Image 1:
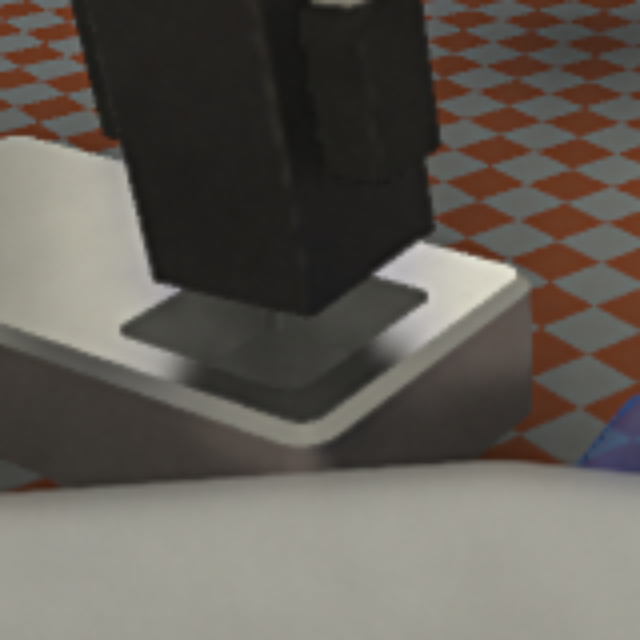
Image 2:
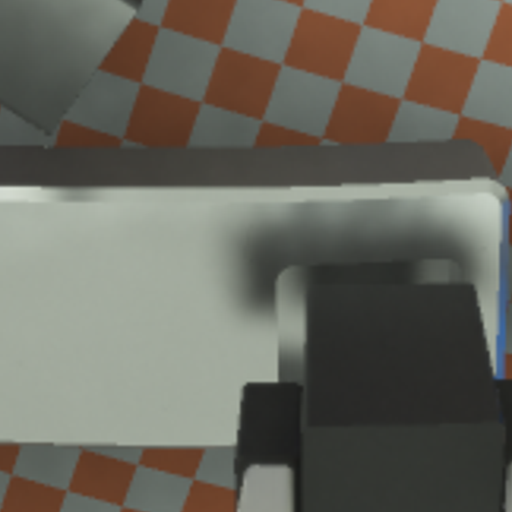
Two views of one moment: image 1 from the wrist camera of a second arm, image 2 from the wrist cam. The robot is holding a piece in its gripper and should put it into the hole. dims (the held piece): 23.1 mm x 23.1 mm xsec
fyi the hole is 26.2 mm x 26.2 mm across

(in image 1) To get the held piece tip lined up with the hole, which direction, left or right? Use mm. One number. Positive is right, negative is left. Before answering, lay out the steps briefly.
Leading end at [295, 254], hole at [276, 312]
Gap along the axis ≈ 7.1 mm
Pushed straight in, it lands at [300, 310]
Its miss has a component of 24.2 px right
Scale that way ≈ 8.96 px/mm
Offset = 24.2 / 8.96 = 2.7 mm
So: -2.7
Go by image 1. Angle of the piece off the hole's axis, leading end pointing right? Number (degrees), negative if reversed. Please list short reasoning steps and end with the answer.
Leading end at [295, 254]
20 mm back along its center line: [263, 81]
If it were straight, that would be at [279, 81]
The difference has a component of 16.3 px left
At about 9.68 px/mm, that's 16.3 / 9.68 = 1.7 mm
Its tail end leans asin(1.7 / 20) = 5° that way, so its leading end points right
So: 5
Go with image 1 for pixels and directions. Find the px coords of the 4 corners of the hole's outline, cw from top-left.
[108, 332], [261, 243], [438, 293], [294, 394]
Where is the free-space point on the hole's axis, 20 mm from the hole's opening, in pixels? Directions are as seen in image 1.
[259, 146]
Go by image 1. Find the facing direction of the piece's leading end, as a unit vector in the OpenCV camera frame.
[0.10, 0.85, 0.51]
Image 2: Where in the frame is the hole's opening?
[369, 341]
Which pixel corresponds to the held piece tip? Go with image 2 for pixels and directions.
[390, 353]
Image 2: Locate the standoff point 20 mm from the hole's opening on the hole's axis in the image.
[385, 410]
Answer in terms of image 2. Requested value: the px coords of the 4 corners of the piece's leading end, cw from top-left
[305, 284], [476, 281], [470, 416], [306, 419]
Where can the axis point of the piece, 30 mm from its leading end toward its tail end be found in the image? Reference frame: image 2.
[400, 477]
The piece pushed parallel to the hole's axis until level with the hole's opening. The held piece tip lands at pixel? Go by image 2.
[384, 330]
